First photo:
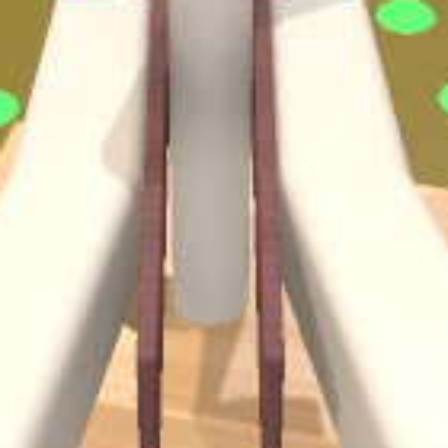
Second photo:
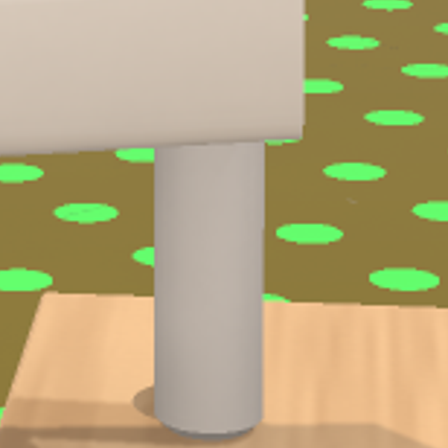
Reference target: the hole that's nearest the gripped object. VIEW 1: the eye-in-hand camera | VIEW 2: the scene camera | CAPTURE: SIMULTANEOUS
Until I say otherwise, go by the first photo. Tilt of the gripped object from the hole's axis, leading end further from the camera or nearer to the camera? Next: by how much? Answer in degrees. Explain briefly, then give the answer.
If it were straight, the gripped object would be seen about 45° from end-on
It's seen about 45° from end-on
Its upper end leans 45 - 45 = 0°
=> 0 deg
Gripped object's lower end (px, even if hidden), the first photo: (210, 304)
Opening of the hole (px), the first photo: (161, 306)
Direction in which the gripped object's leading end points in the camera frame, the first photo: [0.00, 0.81, 0.58]
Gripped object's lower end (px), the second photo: (208, 424)
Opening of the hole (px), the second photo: (194, 402)
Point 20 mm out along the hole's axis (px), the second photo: (194, 111)
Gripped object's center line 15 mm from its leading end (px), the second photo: (209, 202)
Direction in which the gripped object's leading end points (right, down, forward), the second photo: [0.01, 0.99, 0.13]
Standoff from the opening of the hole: 0.2 mm
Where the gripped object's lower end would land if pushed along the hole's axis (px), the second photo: (208, 427)
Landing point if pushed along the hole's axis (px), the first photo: (210, 305)
